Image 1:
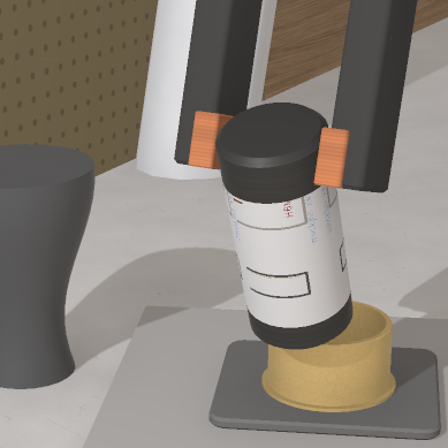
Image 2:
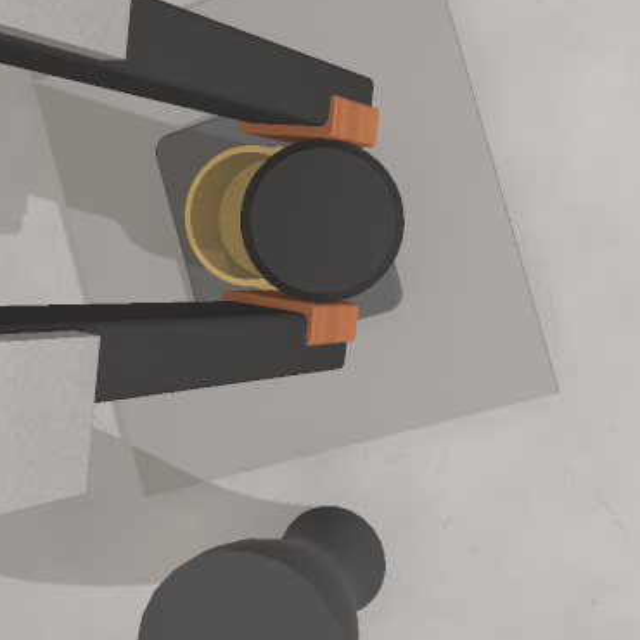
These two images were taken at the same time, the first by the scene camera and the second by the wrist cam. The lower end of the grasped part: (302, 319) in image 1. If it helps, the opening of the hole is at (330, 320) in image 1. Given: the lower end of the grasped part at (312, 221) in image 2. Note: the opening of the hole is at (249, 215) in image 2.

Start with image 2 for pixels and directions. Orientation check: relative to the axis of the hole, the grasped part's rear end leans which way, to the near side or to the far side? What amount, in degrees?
20° to the near side
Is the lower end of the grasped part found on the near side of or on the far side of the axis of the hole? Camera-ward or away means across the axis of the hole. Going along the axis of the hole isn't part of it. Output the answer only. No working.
near side
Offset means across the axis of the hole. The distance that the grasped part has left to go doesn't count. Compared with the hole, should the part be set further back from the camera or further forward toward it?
Further back
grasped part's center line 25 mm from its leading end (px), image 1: (291, 258)
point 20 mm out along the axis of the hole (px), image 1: (331, 264)
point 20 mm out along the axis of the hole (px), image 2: (221, 212)
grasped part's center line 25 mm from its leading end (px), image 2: (315, 221)
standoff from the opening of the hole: 8 mm
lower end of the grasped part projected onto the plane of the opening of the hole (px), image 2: (321, 223)
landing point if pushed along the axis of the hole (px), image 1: (301, 343)
